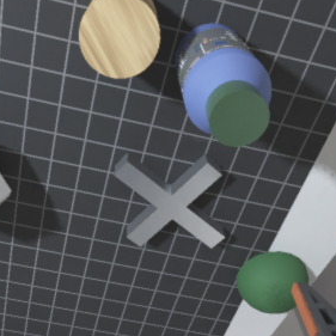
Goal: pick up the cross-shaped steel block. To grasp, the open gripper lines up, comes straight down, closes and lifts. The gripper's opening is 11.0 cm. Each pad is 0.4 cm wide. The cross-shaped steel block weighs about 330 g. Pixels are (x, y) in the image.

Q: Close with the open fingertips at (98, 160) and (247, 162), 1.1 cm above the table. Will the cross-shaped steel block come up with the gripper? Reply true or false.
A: false
